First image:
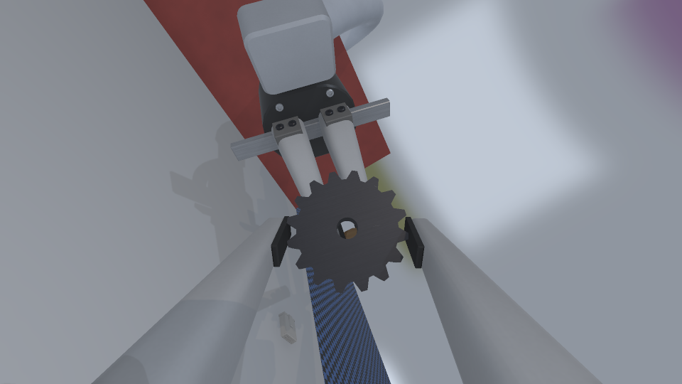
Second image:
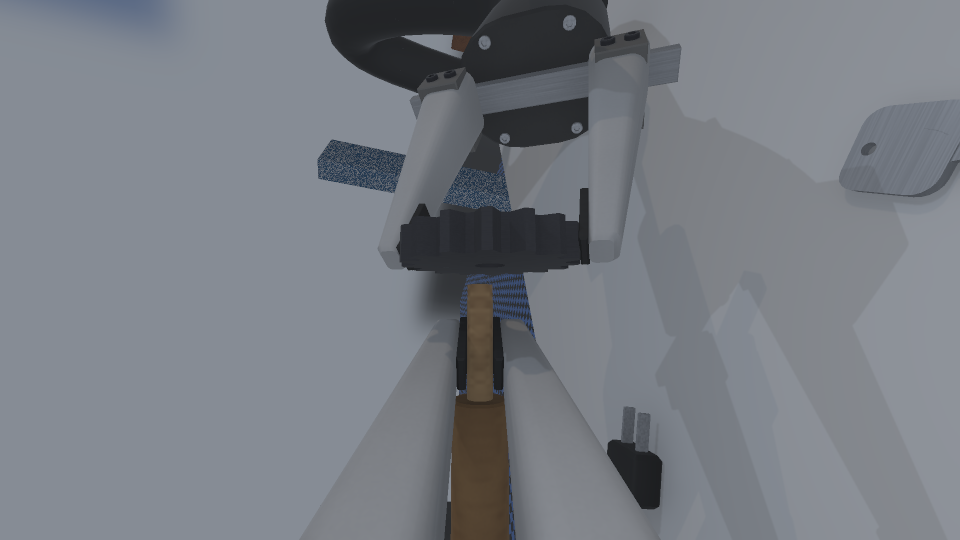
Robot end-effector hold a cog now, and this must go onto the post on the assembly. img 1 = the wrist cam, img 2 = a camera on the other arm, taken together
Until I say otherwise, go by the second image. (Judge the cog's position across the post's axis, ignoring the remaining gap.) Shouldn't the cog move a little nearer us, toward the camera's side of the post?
No

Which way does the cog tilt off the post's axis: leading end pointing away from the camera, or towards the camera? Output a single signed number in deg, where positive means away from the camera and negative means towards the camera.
-2
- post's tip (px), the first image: (354, 235)
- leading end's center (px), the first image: (346, 230)
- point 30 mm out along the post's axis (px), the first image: (357, 222)
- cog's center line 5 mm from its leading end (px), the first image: (347, 229)
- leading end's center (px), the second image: (489, 265)
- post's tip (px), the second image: (479, 284)
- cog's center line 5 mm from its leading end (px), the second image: (489, 245)
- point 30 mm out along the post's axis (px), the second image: (479, 167)
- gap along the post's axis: 5 mm
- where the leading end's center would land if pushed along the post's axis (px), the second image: (489, 284)
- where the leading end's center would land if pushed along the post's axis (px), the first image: (346, 232)

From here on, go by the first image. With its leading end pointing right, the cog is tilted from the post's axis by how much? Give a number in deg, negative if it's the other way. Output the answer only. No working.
-1

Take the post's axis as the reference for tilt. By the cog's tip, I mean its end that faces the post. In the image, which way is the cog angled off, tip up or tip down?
Tip up

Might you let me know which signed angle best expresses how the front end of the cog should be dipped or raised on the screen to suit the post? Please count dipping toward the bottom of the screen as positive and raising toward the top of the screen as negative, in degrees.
+2°
